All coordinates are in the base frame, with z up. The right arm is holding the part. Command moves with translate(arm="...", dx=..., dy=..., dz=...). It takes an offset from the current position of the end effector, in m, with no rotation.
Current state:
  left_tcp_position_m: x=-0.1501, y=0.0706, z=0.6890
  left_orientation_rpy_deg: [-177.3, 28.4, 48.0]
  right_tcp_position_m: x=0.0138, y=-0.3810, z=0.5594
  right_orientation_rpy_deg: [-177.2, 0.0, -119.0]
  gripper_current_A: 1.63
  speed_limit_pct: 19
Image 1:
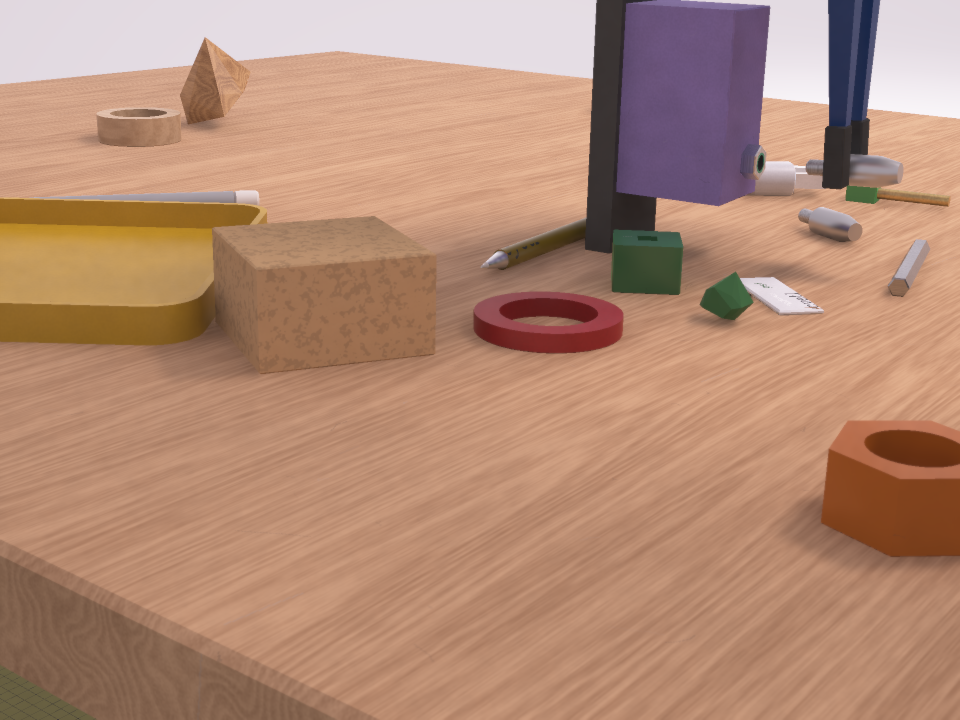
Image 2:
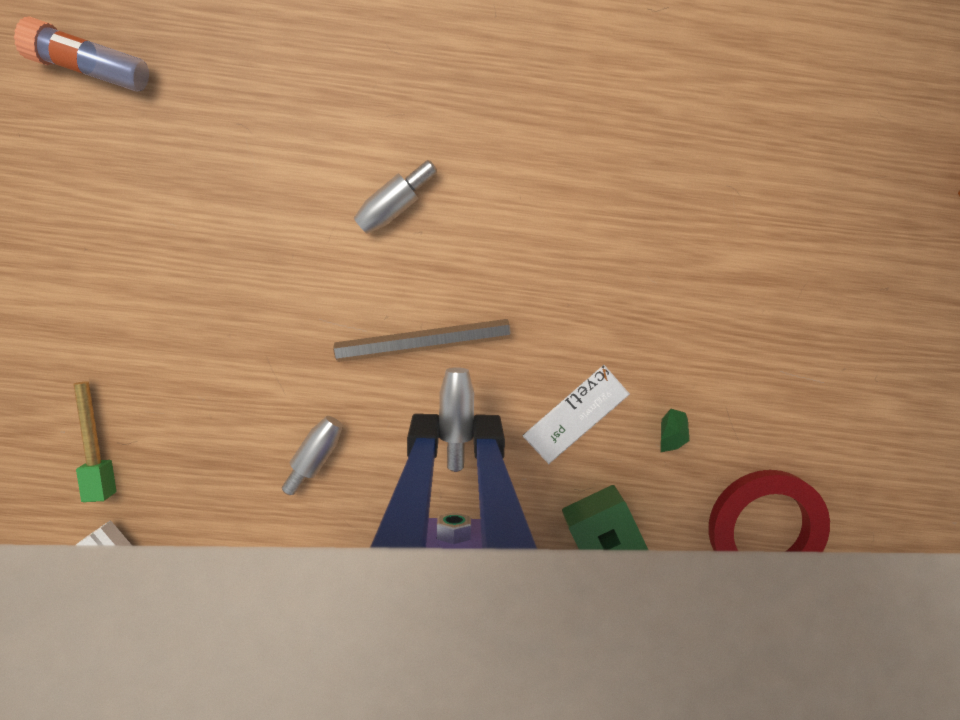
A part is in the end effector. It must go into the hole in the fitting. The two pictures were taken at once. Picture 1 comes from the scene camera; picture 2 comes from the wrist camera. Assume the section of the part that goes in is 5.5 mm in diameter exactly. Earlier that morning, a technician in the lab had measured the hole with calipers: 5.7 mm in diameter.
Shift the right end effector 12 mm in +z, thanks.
translate(arm="right", dx=0.0000, dy=0.0000, dz=0.0120)
